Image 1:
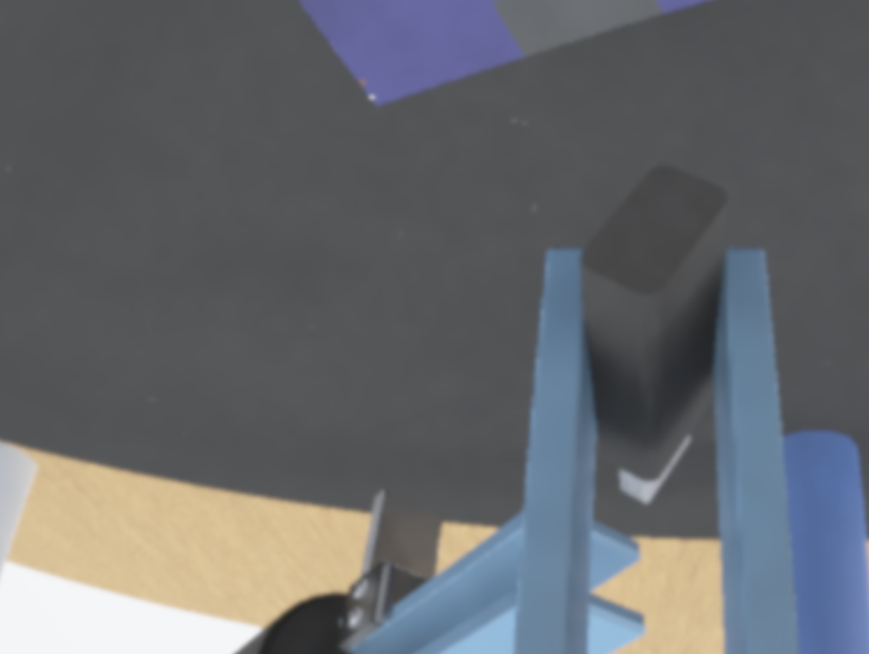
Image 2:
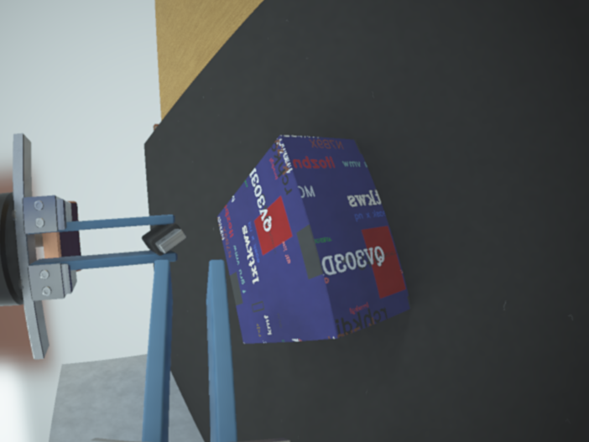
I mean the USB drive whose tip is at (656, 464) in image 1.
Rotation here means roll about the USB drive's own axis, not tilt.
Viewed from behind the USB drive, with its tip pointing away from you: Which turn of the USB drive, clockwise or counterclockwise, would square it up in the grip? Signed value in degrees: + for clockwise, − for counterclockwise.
-30.9

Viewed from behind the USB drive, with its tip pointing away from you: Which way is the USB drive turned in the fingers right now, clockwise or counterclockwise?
Clockwise

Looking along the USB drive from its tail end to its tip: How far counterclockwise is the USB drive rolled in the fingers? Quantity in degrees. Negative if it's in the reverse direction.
-30.9
